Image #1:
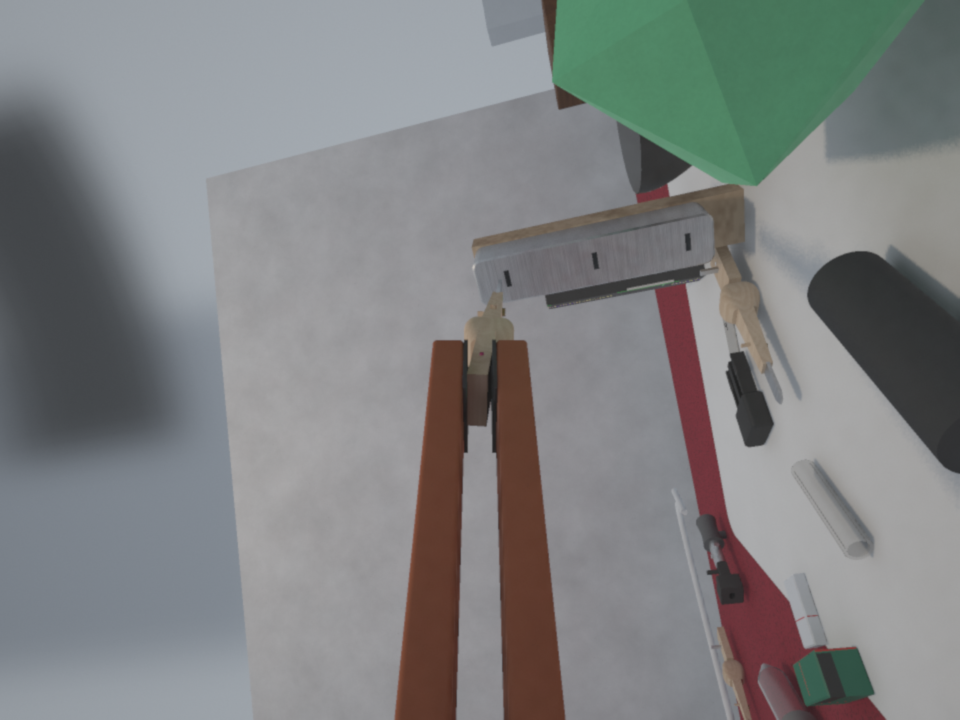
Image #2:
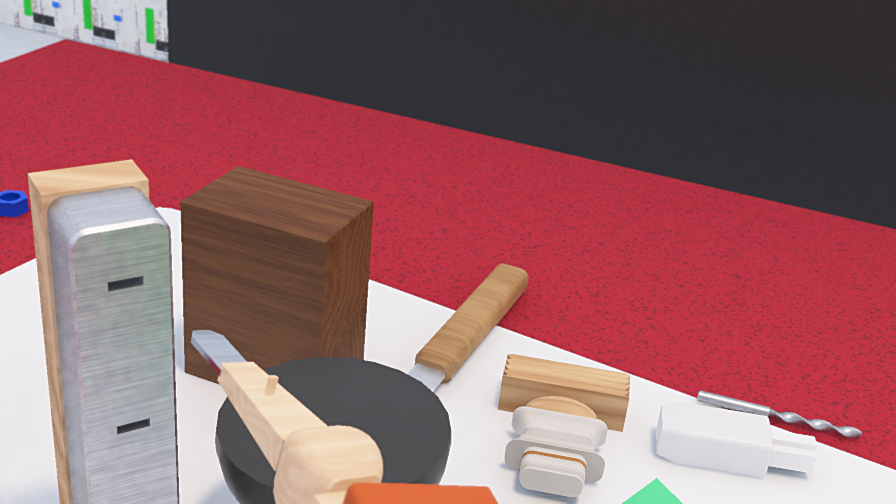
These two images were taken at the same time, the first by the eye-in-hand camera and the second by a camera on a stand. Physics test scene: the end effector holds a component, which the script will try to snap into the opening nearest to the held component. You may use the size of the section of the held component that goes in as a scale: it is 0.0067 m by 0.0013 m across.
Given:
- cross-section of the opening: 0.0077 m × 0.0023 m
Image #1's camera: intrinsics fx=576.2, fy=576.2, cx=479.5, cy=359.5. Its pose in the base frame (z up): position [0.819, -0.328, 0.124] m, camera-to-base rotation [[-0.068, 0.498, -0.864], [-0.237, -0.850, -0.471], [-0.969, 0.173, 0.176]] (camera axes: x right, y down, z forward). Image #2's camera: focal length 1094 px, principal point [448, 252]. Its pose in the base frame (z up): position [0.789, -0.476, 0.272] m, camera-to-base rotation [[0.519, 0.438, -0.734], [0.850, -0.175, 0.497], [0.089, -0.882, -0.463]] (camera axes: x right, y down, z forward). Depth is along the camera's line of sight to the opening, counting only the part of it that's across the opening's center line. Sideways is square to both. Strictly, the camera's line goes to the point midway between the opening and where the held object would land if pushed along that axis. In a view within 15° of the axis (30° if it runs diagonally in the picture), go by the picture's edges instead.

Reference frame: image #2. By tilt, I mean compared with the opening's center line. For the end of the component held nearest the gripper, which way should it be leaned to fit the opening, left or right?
left
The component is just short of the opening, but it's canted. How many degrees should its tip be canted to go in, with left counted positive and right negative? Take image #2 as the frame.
-3°
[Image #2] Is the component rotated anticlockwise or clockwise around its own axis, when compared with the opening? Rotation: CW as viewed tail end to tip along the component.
Clockwise
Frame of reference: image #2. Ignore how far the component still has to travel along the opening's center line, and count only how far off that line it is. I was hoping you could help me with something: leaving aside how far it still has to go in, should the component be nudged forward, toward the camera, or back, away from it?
forward
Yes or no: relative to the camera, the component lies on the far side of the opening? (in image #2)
Yes
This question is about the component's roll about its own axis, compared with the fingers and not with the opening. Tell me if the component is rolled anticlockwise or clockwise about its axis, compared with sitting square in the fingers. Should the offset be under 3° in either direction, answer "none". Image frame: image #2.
none
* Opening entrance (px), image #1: [507, 278]
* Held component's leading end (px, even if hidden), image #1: [500, 285]
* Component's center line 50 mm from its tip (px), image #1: [489, 339]
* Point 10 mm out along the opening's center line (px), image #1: [507, 287]
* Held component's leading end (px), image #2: [200, 331]
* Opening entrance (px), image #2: [125, 283]
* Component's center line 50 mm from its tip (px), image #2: [320, 468]
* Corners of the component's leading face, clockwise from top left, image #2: [193, 330], [209, 329], [208, 333], [192, 333]
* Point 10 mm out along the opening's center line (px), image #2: [140, 305]
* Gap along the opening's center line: 25.1 mm
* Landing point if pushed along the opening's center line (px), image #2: [160, 275]
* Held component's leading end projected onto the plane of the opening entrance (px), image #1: [503, 262]
